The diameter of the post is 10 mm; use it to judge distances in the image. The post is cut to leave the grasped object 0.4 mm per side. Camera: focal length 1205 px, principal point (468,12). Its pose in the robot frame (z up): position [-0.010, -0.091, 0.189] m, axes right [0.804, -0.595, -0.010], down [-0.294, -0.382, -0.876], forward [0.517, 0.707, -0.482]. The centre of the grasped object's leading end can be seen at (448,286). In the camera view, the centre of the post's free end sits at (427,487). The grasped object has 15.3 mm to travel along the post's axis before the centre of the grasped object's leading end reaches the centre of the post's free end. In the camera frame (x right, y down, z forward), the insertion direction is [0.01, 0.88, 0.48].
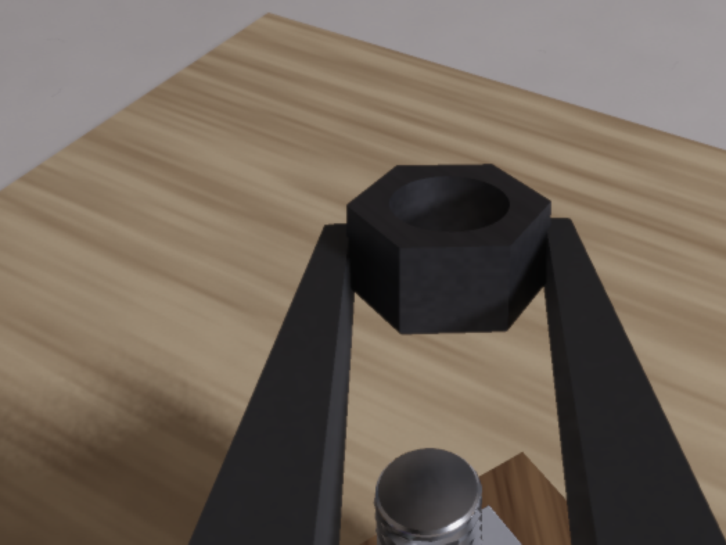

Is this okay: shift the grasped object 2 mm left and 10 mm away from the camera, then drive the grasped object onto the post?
Not yet. That move goes the wrong way. Swing the grasped object's top 2° left and 11° towards the camera, pivoting on its bottom. Move the grasped object 2 mm left and 10 mm towards the camera. Then push it straight on.
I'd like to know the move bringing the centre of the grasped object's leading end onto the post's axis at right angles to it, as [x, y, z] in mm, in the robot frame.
[-7.4, -6.6, 0.0]
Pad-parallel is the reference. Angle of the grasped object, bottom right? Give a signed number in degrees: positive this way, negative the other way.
-2
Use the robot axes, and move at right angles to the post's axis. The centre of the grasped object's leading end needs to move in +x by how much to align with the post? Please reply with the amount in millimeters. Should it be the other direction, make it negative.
-7
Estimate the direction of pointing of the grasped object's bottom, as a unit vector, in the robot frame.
[-0.13, -0.13, -0.98]
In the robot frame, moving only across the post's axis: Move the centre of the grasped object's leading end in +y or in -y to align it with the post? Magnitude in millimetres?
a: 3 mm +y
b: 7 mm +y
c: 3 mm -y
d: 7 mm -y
d
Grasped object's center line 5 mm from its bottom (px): (449,237)
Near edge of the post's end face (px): (428,533)
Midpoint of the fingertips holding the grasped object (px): (448,247)
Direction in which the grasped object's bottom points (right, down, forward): [-0.02, 0.95, 0.31]
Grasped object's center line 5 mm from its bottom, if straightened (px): (447,243)
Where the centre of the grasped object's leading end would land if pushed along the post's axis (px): (451,405)
